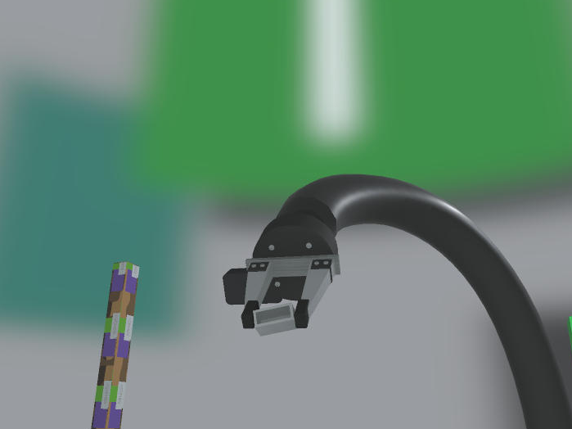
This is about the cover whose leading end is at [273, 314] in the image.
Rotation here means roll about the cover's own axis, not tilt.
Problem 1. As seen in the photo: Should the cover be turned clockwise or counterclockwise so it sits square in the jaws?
clockwise
